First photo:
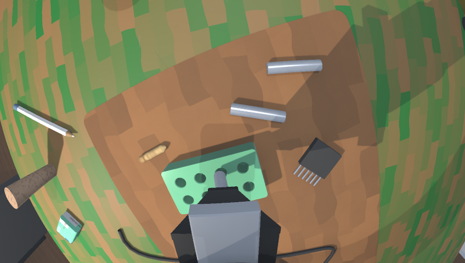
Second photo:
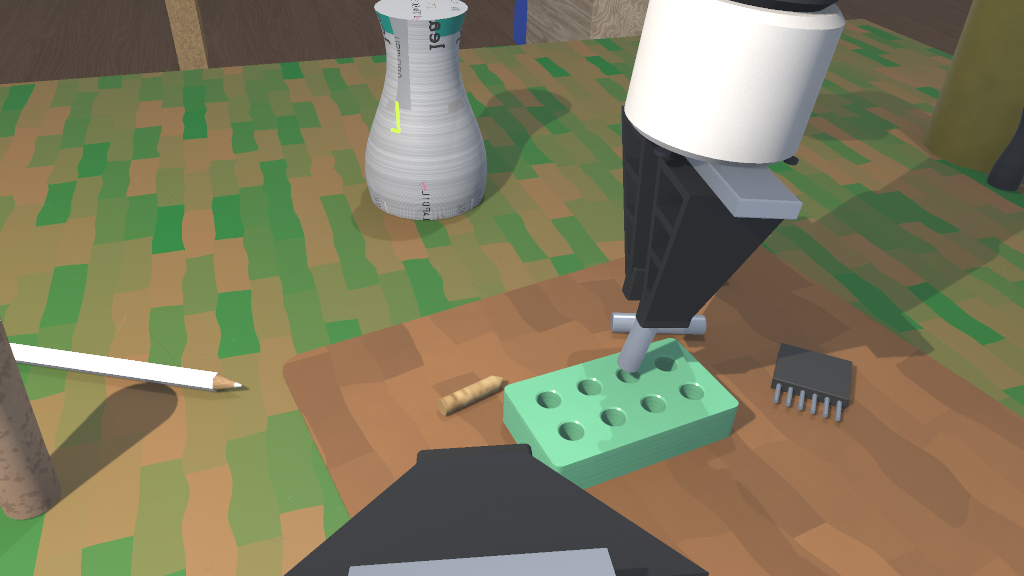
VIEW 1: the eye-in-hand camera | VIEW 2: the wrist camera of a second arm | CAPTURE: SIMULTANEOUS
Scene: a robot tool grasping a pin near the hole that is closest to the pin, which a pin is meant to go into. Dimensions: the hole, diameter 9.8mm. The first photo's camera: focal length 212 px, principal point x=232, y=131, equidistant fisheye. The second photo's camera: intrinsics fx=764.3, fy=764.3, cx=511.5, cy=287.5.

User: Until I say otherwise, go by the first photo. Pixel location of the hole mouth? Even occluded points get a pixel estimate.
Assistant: x=221, y=173
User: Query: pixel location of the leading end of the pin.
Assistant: x=219, y=175
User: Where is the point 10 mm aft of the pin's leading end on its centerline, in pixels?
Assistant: x=220, y=182
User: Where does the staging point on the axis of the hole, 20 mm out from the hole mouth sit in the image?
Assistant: x=218, y=186
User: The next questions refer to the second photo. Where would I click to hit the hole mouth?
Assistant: x=628, y=374
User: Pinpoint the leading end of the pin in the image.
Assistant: x=627, y=364
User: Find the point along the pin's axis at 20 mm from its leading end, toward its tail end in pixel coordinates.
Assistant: x=643, y=330
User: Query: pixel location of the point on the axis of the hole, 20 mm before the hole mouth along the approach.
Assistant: x=634, y=336
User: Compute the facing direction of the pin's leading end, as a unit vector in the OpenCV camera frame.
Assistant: [-0.23, 0.75, 0.62]
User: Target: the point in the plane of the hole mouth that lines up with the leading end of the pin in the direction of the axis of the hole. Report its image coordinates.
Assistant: x=626, y=373
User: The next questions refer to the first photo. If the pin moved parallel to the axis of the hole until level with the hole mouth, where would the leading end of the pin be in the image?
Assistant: x=220, y=172
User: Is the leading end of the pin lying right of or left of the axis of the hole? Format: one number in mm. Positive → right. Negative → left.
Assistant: -1.1
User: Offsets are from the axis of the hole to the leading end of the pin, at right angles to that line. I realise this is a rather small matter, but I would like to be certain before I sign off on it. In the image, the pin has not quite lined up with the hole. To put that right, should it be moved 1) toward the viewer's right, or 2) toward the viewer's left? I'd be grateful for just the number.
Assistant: 1
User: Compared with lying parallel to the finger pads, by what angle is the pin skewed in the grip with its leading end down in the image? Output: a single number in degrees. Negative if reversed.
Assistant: -6
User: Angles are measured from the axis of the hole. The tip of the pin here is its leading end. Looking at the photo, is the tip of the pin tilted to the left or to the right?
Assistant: To the left.
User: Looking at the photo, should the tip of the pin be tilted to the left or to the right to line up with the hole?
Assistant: To the right.
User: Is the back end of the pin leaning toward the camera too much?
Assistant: No
